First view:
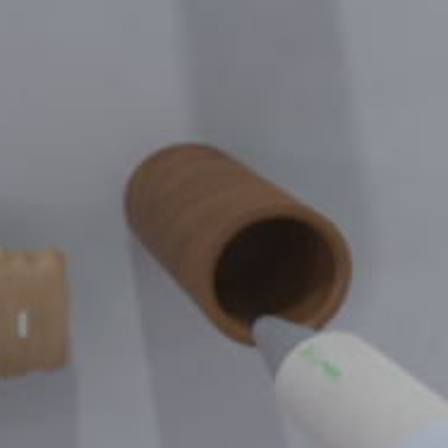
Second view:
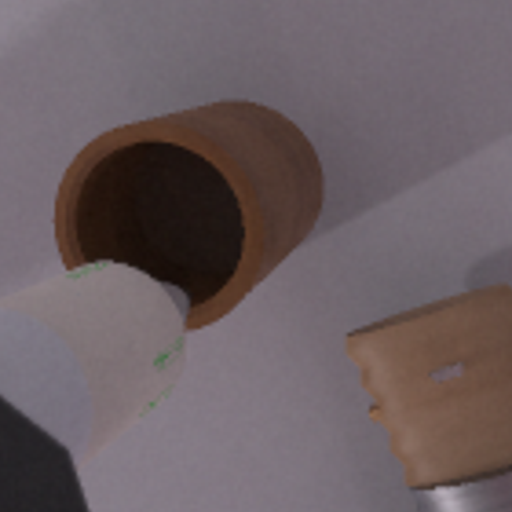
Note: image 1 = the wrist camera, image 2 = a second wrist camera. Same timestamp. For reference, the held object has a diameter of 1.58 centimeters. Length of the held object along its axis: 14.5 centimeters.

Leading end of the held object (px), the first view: [249, 314]
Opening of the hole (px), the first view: [278, 277]
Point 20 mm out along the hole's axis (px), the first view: [316, 309]
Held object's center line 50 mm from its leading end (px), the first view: [371, 420]
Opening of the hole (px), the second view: [155, 226]
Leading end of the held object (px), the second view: [185, 294]
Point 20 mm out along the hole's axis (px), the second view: [120, 246]
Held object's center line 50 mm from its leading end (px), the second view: [68, 363]
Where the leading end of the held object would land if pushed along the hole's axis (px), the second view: [202, 281]
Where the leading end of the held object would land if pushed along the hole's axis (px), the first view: [230, 295]
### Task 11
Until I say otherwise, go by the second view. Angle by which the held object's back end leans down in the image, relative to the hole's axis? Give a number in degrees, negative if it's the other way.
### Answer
-1
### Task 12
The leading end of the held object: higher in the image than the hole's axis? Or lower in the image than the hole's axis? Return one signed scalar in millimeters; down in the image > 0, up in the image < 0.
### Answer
+6.7
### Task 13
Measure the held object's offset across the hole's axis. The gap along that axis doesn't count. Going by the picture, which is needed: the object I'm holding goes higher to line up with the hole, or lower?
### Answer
higher
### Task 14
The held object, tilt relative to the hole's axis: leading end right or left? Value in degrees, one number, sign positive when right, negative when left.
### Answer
+1
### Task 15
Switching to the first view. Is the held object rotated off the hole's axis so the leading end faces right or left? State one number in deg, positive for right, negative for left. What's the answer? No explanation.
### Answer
-2
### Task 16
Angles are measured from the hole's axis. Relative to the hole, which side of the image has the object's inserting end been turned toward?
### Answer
Left
